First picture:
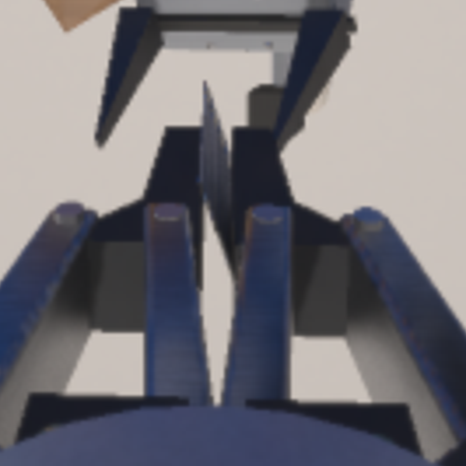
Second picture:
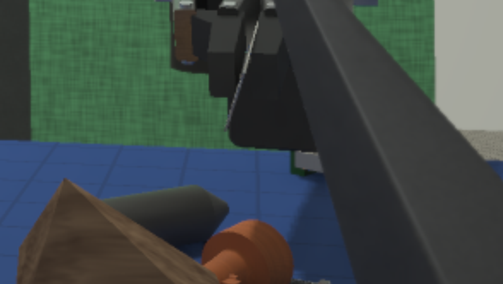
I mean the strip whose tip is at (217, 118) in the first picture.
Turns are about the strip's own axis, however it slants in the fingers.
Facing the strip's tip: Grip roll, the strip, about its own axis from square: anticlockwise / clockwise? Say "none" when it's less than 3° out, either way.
clockwise
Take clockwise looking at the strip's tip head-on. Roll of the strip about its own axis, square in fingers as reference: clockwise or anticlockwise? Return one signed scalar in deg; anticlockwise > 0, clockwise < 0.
-18
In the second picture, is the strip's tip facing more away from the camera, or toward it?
toward
